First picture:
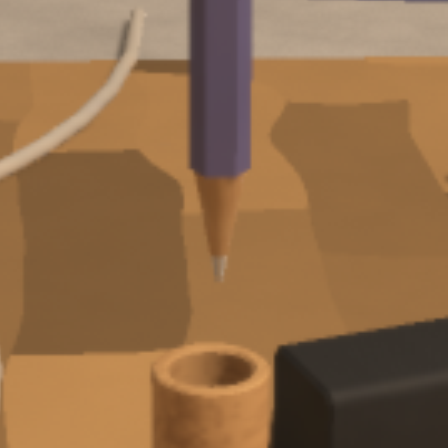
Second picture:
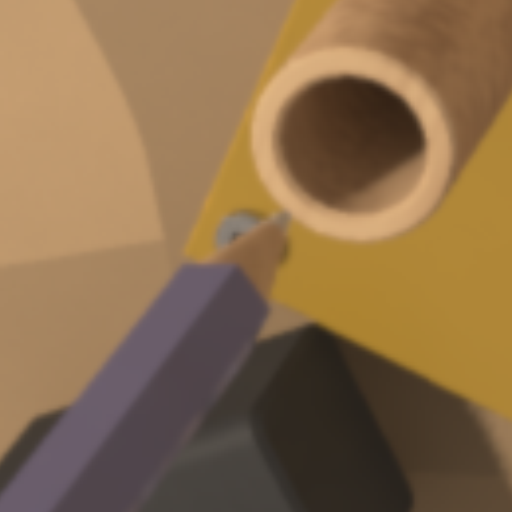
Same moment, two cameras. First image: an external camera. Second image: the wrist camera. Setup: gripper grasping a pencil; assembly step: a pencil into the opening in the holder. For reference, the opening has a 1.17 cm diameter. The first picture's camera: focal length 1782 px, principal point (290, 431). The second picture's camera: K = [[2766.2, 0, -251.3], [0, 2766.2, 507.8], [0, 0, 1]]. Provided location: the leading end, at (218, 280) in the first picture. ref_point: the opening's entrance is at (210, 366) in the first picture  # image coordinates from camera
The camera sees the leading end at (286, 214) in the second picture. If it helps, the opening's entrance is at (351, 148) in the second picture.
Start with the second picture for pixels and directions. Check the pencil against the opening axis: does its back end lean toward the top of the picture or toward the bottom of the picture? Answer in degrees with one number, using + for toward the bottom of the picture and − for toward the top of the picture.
0
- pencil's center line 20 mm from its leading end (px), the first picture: (219, 138)
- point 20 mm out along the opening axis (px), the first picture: (210, 231)
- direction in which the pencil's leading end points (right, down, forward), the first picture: [-0.02, 0.88, 0.47]
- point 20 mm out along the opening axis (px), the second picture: (271, 258)
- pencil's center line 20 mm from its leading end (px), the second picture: (197, 333)
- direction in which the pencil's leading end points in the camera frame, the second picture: [0.45, -0.49, 0.75]
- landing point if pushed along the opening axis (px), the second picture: (337, 145)
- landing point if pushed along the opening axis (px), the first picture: (218, 367)
